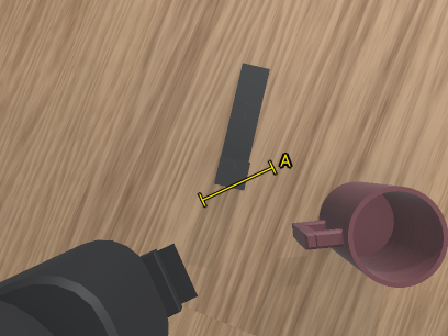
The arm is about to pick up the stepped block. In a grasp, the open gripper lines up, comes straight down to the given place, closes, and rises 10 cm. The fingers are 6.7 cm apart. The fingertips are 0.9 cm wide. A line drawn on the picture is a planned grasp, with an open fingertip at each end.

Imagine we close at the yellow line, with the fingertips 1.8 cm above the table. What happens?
It slips out as the fingers close.
